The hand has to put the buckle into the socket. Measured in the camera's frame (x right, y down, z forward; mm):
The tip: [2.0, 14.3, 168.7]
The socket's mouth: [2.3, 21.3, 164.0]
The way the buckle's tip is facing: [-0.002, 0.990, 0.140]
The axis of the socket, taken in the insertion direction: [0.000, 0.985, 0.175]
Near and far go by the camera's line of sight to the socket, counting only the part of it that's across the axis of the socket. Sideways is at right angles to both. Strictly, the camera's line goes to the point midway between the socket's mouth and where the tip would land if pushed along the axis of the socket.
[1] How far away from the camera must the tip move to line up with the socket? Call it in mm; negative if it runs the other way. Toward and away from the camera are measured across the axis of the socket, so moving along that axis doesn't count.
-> -6
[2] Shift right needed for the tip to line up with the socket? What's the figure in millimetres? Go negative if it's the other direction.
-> 0
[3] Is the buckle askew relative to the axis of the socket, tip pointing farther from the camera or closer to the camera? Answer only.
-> closer
